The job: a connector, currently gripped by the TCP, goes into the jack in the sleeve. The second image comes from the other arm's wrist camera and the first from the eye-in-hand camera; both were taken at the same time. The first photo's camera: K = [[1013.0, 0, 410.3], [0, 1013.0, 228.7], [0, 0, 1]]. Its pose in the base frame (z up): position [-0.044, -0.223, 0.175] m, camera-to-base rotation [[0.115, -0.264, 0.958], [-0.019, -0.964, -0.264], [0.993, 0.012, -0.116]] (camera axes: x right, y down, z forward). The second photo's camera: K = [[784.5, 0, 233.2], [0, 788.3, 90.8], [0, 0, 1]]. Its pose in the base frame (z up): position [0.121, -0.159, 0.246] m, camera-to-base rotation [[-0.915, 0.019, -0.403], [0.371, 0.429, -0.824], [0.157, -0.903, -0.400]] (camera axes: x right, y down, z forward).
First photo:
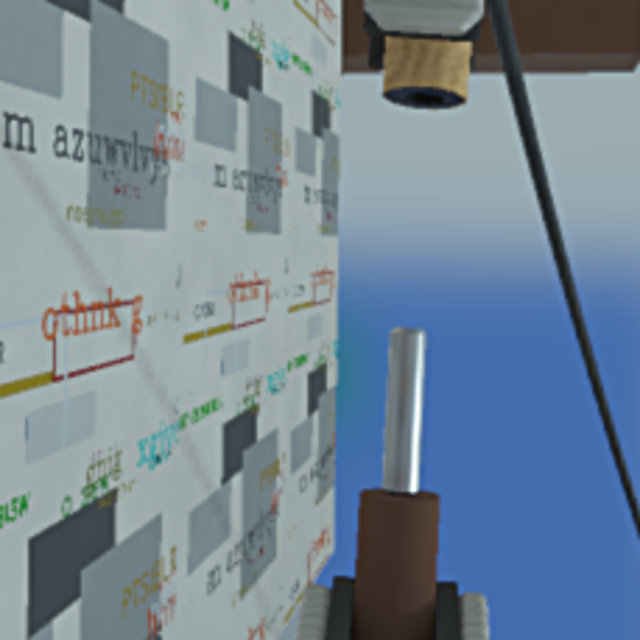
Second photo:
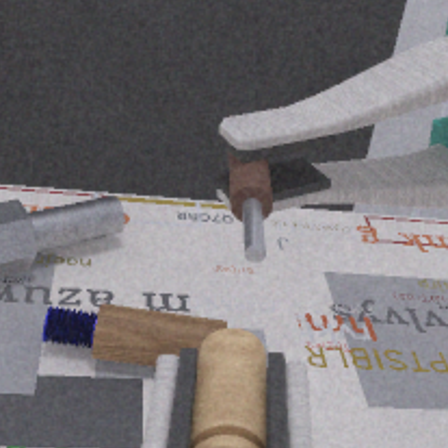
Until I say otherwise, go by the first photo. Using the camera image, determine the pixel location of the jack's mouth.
(424,98)
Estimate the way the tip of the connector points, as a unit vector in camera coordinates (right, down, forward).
[0.05, -0.99, 0.10]
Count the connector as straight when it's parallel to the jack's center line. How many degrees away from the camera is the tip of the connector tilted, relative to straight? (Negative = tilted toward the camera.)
-3°
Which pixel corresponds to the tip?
(408,327)
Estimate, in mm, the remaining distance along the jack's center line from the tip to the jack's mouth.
27 mm
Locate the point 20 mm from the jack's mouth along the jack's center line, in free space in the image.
(412,267)
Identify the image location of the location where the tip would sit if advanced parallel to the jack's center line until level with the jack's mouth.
(424,90)
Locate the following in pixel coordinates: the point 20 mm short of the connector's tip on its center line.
(399,513)
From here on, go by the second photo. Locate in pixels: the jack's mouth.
(232,355)
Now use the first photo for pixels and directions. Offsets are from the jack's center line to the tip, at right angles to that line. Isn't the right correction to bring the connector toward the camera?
No
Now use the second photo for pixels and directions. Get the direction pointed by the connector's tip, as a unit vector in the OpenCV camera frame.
[0.02, 0.38, -0.92]
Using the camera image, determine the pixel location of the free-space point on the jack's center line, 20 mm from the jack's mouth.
(236,277)
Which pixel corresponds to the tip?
(255,256)
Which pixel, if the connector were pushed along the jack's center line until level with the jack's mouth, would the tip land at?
(254,356)
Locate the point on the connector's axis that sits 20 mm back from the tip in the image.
(251,200)
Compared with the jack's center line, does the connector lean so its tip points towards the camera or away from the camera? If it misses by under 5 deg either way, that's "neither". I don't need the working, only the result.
neither
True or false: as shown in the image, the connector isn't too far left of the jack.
True
